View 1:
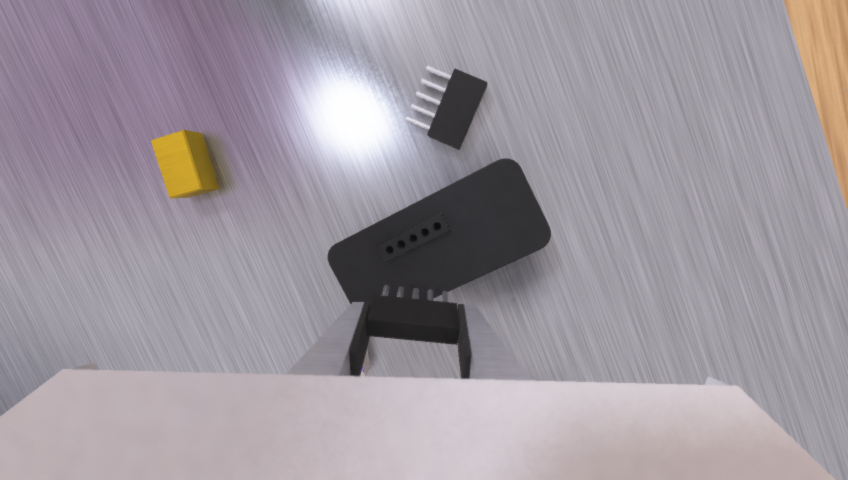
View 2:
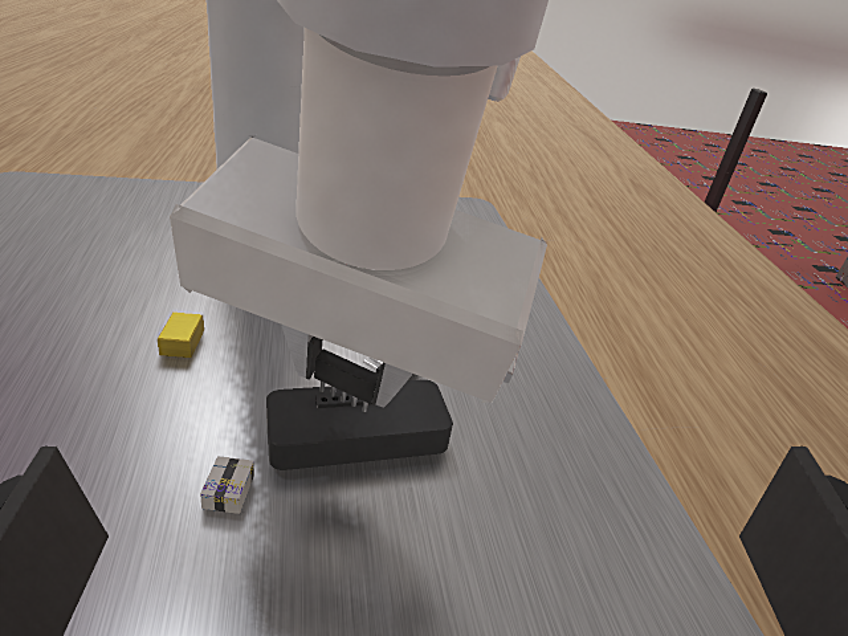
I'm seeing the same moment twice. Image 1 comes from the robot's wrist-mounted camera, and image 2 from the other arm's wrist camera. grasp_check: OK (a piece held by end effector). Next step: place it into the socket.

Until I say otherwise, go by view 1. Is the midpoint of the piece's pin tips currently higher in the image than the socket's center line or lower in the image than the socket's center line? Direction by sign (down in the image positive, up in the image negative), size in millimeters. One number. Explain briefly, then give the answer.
Leading end at (415, 290), socket at (412, 238)
Gap along the axis ≈ 13.1 mm
Pushed straight in, it lands at (421, 280)
Its miss has a component of 41.9 px down in the image
Scale that way ≈ 2.6 px/mm
Offset = 41.9 / 2.6 = 16.1 mm
Answer: 16.1

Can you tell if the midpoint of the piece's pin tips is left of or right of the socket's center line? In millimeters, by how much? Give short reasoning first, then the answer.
Leading end at (415, 290), socket at (412, 238)
Gap along the axis ≈ 13.1 mm
Pushed straight in, it lands at (421, 280)
Its miss has a component of 8.4 px right
Scale that way ≈ 2.62 px/mm
Offset = 8.4 / 2.62 = 3.2 mm
Answer: Right, 3.2 mm

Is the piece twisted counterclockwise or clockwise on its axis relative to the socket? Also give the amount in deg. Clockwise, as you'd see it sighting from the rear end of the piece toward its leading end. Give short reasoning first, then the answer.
Across its leading end, its midline runs from (383, 287) to (447, 293)
Matched to the socket, that would run from (388, 303) to (444, 277)
So it's rolled about 35° clockwise
Answer: Clockwise, 35°

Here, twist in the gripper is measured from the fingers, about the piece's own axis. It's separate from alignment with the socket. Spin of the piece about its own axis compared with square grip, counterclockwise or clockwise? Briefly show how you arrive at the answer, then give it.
Across its leading end, its midline runs from (383, 287) to (447, 293)
Square in the fingers, that would run from (383, 289) to (448, 291)
So it's rolled about 5° clockwise
Answer: Clockwise

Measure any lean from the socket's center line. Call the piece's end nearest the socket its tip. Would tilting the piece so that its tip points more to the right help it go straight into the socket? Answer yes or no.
yes

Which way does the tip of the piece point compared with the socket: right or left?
Left

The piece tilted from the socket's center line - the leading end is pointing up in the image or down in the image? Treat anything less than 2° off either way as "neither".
Up

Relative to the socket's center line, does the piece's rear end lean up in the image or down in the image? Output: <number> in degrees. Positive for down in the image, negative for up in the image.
13
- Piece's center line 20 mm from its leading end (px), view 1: (413, 324)
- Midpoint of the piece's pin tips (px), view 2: (343, 400)
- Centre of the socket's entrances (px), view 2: (346, 397)
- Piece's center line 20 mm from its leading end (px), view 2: (347, 372)
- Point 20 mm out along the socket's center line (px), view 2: (349, 363)
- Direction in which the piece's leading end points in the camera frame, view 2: [-0.19, 0.65, 0.73]
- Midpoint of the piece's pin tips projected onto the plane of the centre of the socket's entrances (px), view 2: (341, 422)
